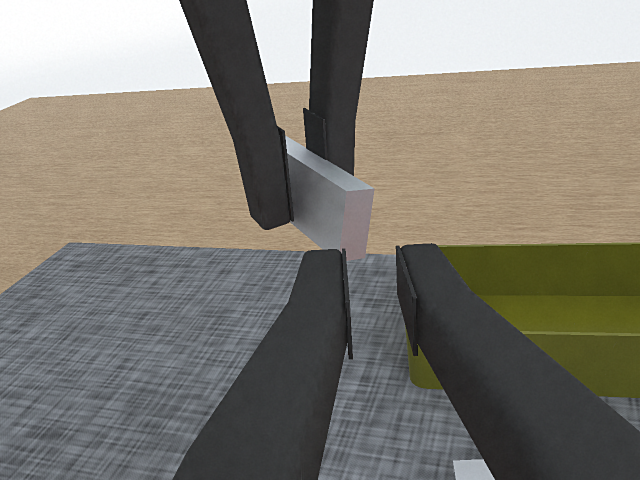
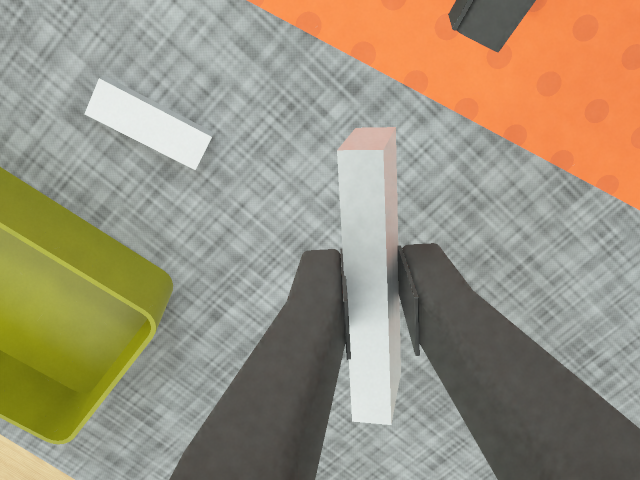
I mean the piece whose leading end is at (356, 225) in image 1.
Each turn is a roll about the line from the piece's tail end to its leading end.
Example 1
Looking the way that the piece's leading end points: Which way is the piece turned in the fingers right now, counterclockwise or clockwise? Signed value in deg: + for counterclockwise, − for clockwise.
12
